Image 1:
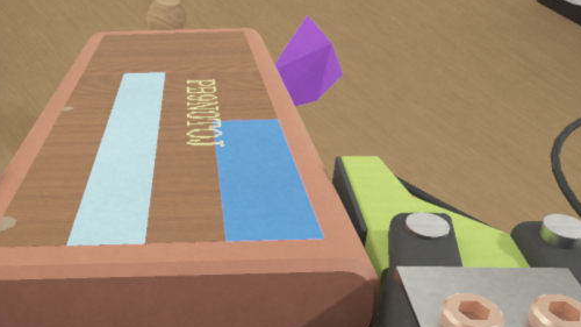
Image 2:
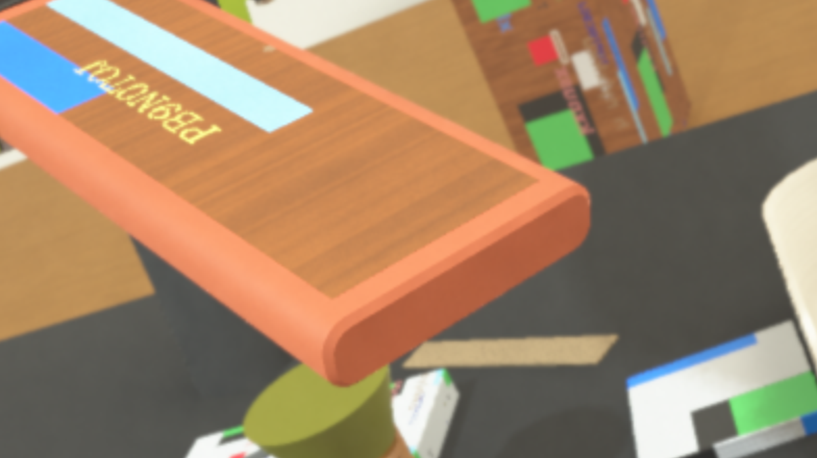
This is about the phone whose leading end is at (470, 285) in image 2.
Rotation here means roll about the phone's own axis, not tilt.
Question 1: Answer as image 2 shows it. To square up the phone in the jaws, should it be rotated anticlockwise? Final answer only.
yes
